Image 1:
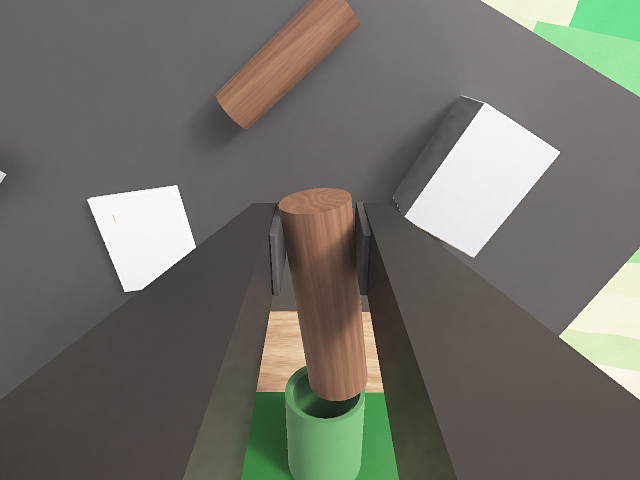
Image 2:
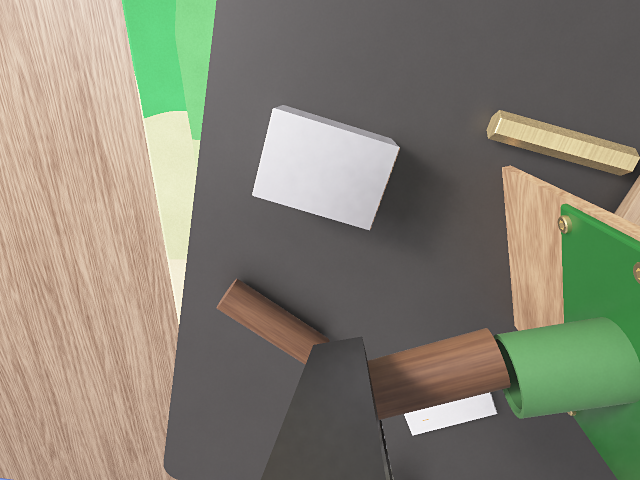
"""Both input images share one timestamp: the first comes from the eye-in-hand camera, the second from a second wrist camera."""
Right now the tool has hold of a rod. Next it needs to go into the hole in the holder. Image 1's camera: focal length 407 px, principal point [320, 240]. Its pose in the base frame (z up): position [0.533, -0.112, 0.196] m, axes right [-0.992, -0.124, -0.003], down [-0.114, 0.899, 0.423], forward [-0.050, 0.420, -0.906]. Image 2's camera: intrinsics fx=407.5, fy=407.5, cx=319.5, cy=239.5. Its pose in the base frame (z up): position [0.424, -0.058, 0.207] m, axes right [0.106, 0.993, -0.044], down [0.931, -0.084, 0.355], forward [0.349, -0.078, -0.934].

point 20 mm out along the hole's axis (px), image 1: [325, 341]
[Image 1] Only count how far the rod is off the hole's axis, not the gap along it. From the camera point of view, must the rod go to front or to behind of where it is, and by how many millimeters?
To front, 4.1 mm
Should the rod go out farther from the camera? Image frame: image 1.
No
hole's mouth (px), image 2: [506, 375]
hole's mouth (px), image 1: [325, 389]
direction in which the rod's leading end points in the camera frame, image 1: [0.12, 0.90, 0.43]
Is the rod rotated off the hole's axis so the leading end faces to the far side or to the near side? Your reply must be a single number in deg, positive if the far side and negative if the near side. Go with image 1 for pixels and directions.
0.6
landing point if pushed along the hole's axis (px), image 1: [338, 381]
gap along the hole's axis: 1.3 mm
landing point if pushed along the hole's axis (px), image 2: [501, 356]
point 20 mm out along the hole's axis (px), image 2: [445, 384]
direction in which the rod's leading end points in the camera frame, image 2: [0.94, -0.31, -0.15]
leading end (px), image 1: [338, 378]
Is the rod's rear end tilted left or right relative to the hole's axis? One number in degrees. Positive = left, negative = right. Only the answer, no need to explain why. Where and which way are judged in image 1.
6.8
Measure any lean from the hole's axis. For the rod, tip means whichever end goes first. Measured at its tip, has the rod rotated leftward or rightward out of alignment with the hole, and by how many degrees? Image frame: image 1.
Rightward, 6.8°
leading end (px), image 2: [497, 357]
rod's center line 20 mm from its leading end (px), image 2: [438, 372]
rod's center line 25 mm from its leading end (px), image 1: [330, 318]
